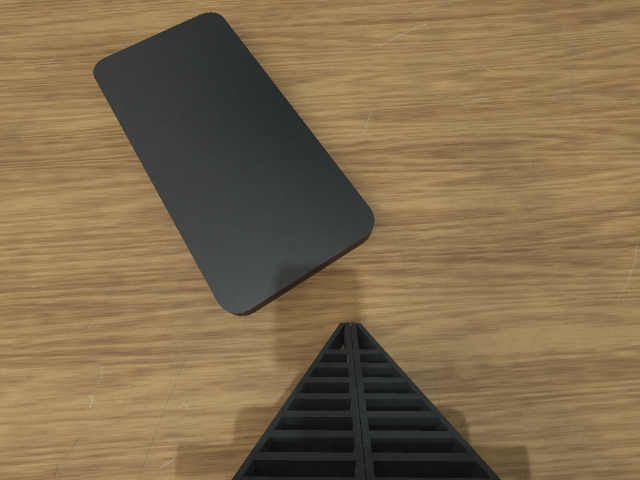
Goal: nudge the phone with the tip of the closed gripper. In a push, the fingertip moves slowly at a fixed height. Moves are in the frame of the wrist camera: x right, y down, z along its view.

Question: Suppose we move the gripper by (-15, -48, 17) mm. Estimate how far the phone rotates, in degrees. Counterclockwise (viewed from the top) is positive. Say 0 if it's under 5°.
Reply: 7
